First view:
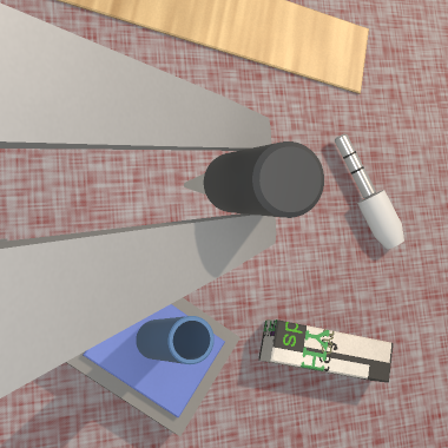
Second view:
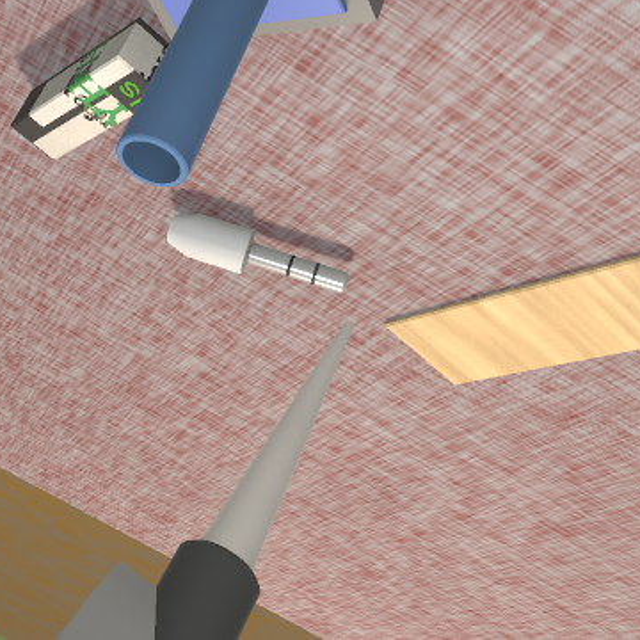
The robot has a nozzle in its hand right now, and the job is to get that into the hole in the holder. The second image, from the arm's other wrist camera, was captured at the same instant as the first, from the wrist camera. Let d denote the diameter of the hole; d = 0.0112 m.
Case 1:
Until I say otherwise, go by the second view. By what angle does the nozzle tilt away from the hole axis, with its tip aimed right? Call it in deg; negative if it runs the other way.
9

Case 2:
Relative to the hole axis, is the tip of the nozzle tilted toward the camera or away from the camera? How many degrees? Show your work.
If it were straight, the nozzle would be seen about 59° from end-on
It's seen about 53° from end-on
Its rear end leans 59 - 53 = 6° toward the camera, so its tip points away from the camera
So: away, 6°

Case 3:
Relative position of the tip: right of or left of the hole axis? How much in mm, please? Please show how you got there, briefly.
Tip at (348, 324), hole at (151, 162)
Gap along the axis ≈ 9.1 mm
Pushed straight in, it lands at (361, 284)
Its miss has a component of 240.2 px right
Scale that way ≈ 5.55 px/mm
Offset = 240.2 / 5.55 = 43.3 mm
So: right, 43.3 mm

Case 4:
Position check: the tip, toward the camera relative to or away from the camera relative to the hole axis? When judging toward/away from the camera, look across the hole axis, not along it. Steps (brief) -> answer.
The second view: tip at (348, 324), hole at (151, 162)
The first view: tip at (186, 184), hole at (191, 340)
Let g be the gap along the axis, d the offset away from the second view's camera, and s the offset to the right in the second view
s ≈ 43.3 mm
In the second view it looks 10.4 mm out along the axis: 0.82 g + 0.57 d - 0.08 s = 10.4
In the first view it looks -3.9 mm out along the axis: 0.25 g + 0.89 d - 0.37 s = -3.9
Solving: g = 9.2 mm, d = 11.0 mm
So: away

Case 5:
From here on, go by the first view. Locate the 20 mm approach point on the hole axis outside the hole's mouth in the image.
(210, 340)

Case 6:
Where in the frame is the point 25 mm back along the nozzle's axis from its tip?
(206, 183)

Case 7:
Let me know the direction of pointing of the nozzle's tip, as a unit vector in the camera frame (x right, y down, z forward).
[-0.35, 0.05, 0.94]

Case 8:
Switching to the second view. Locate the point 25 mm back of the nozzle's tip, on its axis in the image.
(291, 432)

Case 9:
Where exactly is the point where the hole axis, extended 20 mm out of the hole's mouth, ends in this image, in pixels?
(108, 250)

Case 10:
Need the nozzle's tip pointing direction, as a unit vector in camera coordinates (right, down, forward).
[0.48, -0.61, 0.64]

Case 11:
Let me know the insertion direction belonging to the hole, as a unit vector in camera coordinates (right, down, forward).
[0.35, -0.73, 0.59]

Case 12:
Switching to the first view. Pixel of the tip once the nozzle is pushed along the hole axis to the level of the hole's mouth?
(179, 190)
